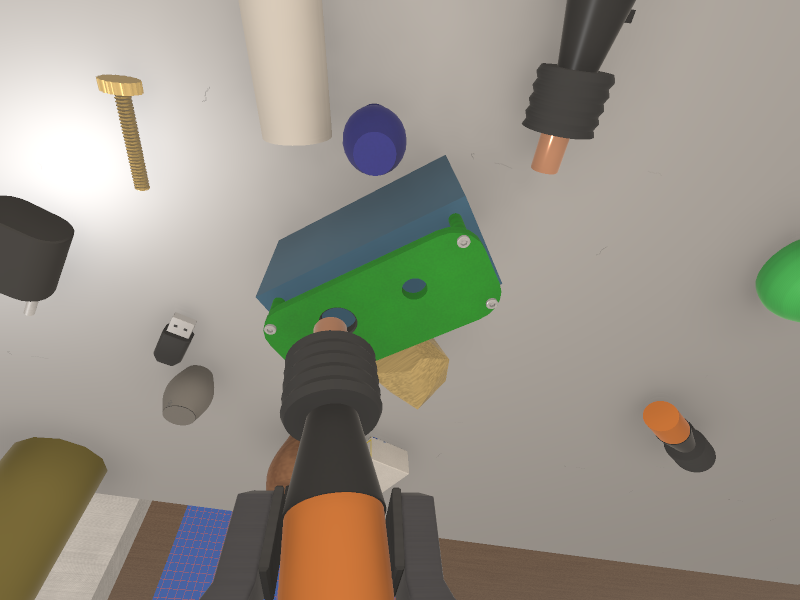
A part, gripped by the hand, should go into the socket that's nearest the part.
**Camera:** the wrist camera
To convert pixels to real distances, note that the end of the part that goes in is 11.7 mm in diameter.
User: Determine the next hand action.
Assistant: Swing the part's rear end 6° to the left, pivoting on its leading end. Move the part 2.5 mm to the right and 3.5 mm away from the viewer. Then guide it straight in.
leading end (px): (330, 328)
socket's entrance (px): (338, 322)
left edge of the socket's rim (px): (320, 320)
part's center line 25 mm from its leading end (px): (331, 383)
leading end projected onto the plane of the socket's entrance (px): (332, 314)
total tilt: 6°
